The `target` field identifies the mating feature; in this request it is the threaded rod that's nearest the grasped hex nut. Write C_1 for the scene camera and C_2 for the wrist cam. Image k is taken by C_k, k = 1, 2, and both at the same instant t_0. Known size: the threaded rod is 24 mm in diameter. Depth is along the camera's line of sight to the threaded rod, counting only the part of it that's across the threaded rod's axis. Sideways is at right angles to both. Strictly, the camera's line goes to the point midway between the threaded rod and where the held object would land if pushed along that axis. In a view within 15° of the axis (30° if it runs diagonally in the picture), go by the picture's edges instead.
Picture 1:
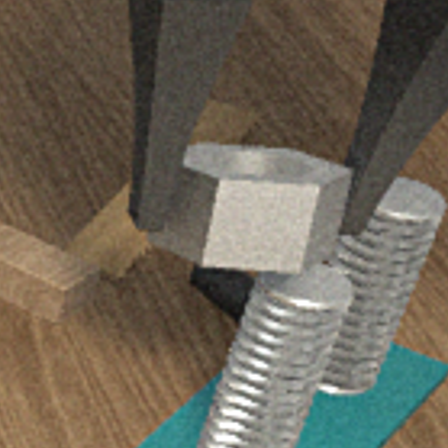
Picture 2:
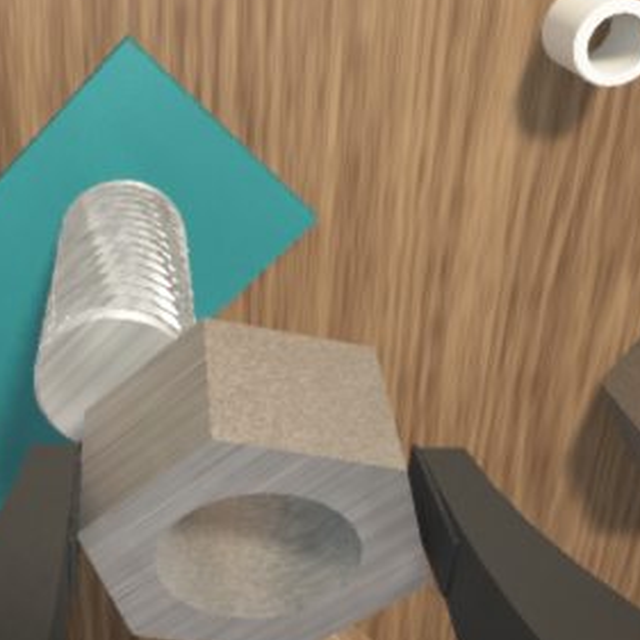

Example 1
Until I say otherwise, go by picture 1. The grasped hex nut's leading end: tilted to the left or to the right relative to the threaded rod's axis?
Right
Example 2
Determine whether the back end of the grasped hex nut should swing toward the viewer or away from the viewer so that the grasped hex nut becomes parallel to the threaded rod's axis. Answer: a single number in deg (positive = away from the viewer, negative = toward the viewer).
-12
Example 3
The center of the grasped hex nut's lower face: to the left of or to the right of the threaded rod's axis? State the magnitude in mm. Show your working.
Leading end at [238, 248], threaded rod at [306, 280]
Gap along the axis ≈ 6.0 mm
Pushed straight on, it lands at [231, 270]
Its miss has a component of 74.1 px to the left
Scale that way ≈ 4.23 px/mm
Offset = 74.1 / 4.23 = 17.5 mm
Final answer: Left, 17.5 mm
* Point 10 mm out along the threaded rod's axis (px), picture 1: [319, 243]
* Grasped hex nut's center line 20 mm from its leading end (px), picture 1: [257, 165]
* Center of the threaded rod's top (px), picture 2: [116, 387]
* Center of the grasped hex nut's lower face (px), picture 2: [245, 435]
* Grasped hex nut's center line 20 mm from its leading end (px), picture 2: [257, 557]
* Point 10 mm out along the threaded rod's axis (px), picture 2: [114, 426]
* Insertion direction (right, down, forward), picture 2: [-0.02, -0.46, 0.89]
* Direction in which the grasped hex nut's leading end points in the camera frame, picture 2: [-0.01, -0.65, 0.76]
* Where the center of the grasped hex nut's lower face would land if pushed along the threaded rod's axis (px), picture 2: [241, 411]
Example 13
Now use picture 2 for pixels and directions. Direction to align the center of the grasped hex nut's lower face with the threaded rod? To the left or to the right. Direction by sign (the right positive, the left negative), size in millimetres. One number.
-17.3
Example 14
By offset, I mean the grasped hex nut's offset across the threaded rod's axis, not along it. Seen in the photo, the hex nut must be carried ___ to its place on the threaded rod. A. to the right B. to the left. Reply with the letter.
B
